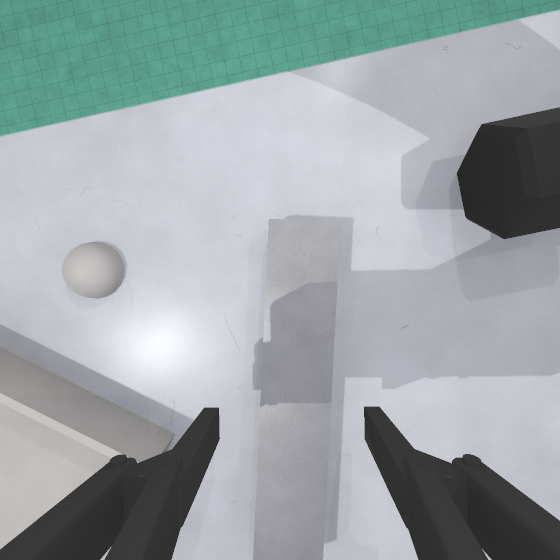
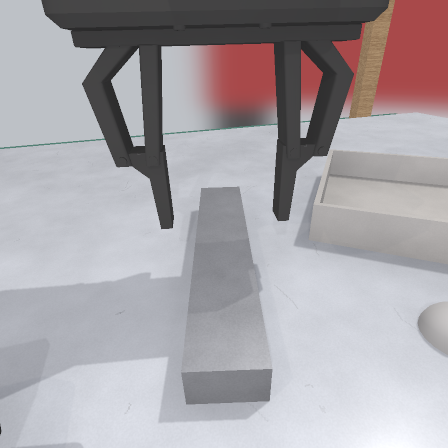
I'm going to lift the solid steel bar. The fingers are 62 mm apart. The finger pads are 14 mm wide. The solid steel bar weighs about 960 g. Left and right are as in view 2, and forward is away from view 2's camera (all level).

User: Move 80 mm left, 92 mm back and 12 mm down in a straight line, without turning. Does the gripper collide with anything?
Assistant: Yes.
